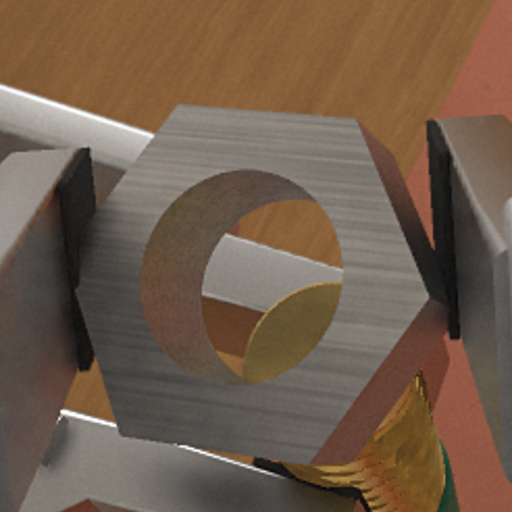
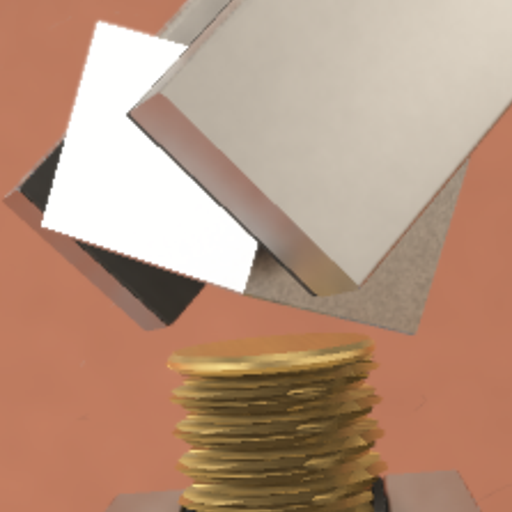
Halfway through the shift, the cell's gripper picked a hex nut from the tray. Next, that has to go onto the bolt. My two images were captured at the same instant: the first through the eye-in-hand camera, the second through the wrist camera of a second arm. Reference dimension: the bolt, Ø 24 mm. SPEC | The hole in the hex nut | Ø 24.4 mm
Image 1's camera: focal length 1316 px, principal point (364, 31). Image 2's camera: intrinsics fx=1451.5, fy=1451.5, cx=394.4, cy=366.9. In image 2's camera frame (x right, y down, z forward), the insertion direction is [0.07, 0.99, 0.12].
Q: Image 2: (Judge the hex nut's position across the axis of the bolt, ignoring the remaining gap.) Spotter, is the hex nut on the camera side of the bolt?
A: Yes
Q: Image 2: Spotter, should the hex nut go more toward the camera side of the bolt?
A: No
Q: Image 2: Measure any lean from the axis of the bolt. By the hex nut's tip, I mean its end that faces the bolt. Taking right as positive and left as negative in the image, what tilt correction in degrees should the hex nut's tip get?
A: 21°
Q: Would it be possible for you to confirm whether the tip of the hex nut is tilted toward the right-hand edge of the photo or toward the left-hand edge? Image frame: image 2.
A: It is tilted toward the left-hand edge.
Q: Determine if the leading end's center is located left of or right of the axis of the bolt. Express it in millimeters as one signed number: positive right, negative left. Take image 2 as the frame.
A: -4.2
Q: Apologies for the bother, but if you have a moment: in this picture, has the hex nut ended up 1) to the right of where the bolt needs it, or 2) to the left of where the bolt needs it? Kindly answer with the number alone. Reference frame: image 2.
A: 2
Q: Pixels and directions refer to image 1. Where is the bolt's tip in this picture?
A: (328, 359)
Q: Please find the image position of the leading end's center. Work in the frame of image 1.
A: (290, 293)
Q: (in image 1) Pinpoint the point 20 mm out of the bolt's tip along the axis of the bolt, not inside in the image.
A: (303, 289)
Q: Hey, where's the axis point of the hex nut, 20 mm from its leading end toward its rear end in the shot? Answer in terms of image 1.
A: (240, 275)
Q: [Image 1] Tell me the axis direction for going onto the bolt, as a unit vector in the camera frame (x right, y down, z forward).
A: [0.13, 0.61, 0.78]
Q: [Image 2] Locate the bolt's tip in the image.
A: (271, 344)
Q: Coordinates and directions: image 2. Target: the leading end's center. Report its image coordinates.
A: (226, 274)
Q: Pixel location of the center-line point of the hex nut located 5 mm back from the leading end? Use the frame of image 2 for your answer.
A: (239, 229)
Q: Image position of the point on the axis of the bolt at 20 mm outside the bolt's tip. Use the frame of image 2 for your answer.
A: (256, 162)
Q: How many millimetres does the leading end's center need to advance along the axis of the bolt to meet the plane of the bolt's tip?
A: 8.4 mm
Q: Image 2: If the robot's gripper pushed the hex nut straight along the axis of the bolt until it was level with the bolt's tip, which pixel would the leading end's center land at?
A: (233, 352)
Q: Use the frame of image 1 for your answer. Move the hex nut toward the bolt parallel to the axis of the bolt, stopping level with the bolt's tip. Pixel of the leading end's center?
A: (301, 321)
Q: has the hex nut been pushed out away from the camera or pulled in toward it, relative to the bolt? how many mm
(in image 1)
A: pushed out away from the camera, 6.4 mm
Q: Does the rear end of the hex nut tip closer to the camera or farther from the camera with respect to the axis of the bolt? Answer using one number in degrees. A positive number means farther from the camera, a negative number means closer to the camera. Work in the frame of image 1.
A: -17
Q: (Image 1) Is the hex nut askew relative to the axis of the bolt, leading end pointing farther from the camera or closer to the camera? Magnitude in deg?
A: Farther, 17°
